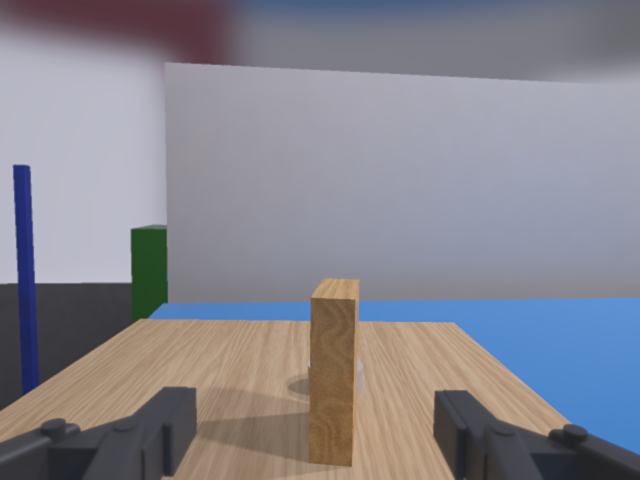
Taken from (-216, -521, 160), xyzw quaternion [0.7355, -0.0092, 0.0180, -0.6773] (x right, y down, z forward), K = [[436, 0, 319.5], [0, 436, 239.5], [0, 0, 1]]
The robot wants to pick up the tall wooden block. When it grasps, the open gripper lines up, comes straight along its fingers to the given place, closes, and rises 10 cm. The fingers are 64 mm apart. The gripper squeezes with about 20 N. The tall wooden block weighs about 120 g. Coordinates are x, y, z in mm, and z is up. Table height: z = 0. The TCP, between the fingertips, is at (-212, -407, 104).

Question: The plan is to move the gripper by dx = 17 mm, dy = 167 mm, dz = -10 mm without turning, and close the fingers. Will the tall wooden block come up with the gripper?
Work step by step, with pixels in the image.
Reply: Open fingertips: (285, 304) and (383, 306)
Their height above the table: 94 mm
Way in: clear.
The fingers overlap it by 27 mm from their tips.
Width at the pads: 28 mm
Once gripped, the pads press on it head-on.
Weight: about 120 g
Center of mass: (336, 362)
The pads can hold that.
Answer: Yes

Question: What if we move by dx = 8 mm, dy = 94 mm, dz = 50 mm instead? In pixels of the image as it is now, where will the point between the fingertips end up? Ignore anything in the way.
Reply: (328, 216)

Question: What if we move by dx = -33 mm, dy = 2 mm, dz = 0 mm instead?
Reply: (193, 408)

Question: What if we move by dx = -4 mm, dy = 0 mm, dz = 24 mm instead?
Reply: (302, 322)

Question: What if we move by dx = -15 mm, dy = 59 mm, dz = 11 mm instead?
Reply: (273, 314)
